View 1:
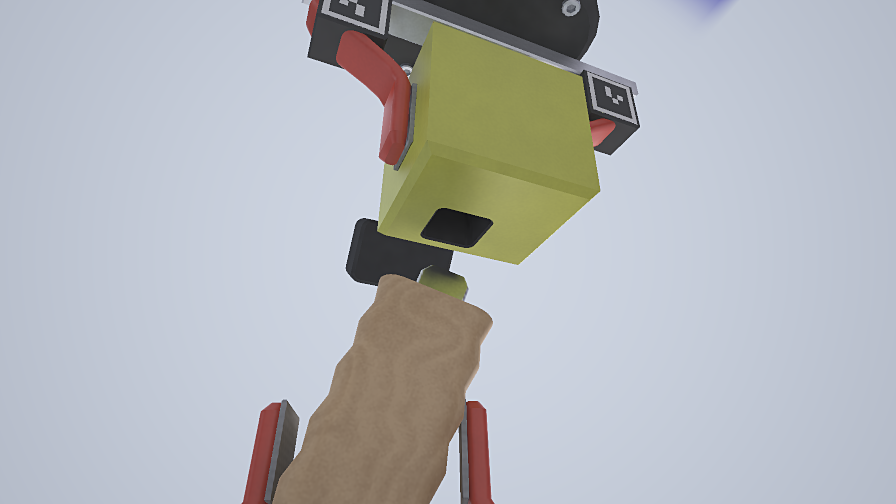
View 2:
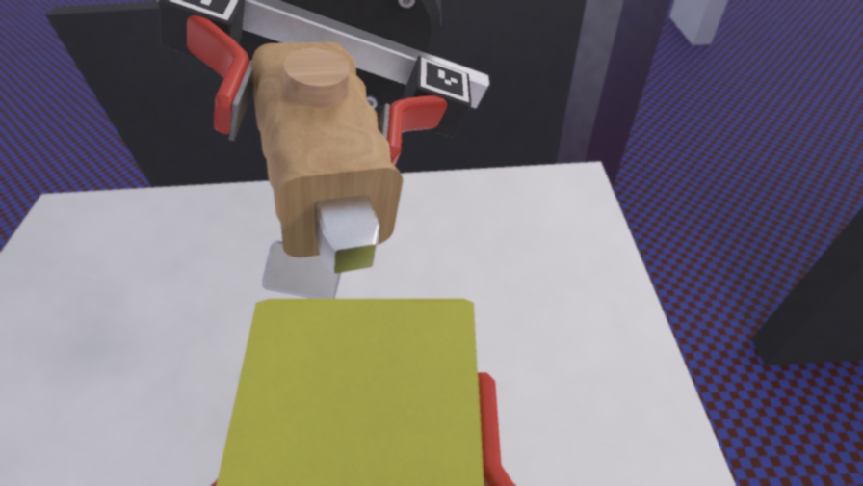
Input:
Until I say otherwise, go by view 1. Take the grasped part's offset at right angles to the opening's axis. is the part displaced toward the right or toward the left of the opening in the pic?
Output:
toward the left

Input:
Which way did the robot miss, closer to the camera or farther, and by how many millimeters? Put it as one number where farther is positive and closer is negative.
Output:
+6.3 mm

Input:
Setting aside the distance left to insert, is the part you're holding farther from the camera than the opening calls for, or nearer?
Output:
Farther

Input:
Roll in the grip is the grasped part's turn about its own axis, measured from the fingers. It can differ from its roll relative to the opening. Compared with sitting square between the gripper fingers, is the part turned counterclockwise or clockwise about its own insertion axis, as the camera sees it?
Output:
Clockwise

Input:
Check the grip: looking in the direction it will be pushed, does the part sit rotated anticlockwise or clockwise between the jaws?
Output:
It sits rotated clockwise between the jaws.

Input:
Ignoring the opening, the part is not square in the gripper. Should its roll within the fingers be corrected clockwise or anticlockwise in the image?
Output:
Anticlockwise

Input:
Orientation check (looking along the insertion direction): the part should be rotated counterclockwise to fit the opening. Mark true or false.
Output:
False

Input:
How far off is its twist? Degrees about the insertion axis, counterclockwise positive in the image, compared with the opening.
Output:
+11

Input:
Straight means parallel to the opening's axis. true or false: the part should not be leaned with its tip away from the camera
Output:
true

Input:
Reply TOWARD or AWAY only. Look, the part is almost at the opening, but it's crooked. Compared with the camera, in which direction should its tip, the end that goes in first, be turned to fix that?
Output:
TOWARD

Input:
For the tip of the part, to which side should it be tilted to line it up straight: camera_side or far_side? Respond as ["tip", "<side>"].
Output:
["tip", "camera_side"]

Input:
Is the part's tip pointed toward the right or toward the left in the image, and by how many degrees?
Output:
Toward the right, 17°

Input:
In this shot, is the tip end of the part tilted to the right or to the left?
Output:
It's tilted to the right.

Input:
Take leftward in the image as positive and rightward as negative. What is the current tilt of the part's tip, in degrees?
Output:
-17°
